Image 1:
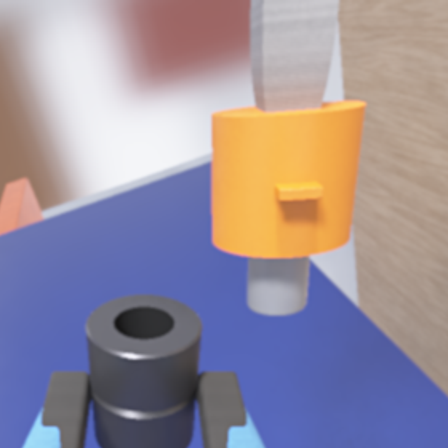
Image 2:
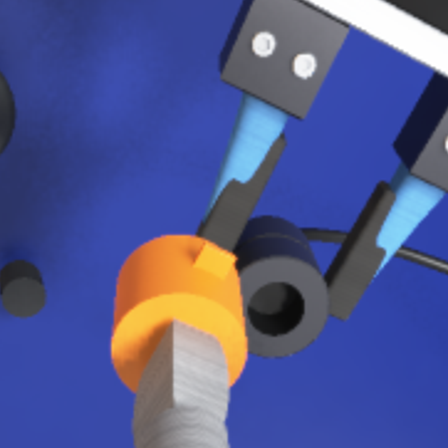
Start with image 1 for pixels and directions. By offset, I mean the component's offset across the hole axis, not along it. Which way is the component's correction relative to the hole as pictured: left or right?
Left
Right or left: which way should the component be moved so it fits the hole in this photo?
left
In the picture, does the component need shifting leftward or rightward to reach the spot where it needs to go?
It needs shifting leftward.
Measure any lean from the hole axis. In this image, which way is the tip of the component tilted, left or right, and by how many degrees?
Right, 6 degrees
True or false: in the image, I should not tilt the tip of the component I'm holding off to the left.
False
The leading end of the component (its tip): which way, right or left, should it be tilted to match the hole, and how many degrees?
Left, 6°
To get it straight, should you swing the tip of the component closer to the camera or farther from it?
farther
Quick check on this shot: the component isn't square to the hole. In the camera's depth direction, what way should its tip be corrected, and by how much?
Away from the camera, 8°
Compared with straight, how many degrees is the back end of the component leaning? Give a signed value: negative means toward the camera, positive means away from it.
+8°
